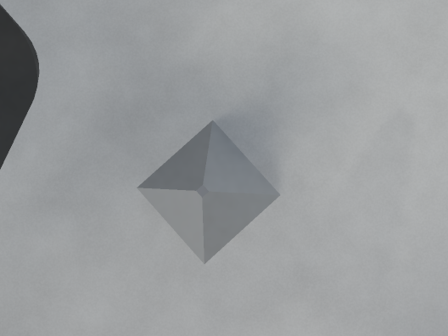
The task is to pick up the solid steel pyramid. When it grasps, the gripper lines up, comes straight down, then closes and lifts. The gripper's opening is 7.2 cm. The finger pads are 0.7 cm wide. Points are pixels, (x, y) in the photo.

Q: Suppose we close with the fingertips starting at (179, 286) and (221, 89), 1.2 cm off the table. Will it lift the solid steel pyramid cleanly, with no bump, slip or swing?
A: No.
